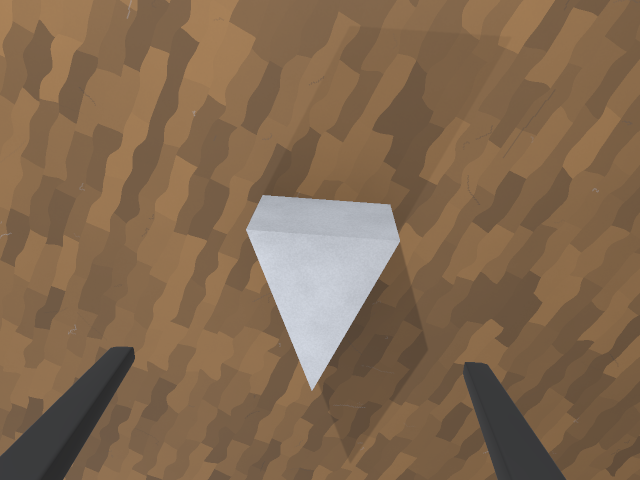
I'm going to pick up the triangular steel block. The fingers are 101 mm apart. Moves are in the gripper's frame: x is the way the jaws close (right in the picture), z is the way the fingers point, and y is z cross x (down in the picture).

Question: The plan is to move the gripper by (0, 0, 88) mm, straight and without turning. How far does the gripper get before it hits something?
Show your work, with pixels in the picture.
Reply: Path of the gripper's tip: (297, 360) to (313, 243)
Height above the table: 106 mm to 18 mm
Nothing is in the way.
Answer: All the way

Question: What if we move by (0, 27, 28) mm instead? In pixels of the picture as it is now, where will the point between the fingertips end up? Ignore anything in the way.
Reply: (303, 372)

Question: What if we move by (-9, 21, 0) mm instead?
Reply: (270, 412)

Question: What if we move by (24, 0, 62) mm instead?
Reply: (366, 270)

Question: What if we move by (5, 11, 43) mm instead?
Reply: (318, 316)

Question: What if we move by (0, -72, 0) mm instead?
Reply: (298, 122)

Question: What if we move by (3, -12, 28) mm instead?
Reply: (312, 283)

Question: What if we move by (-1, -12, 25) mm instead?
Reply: (302, 286)

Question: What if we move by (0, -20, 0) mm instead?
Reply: (297, 304)
